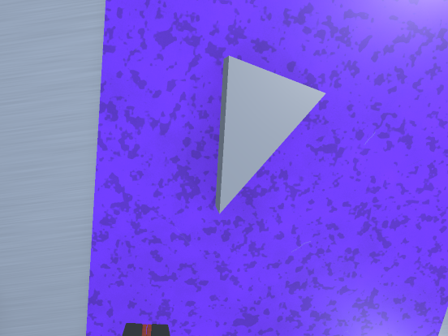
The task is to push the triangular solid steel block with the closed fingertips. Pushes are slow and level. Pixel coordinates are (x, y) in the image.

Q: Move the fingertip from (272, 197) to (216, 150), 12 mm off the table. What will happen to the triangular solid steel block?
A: It slides, and turns clockwise by about 40° (seen from above).
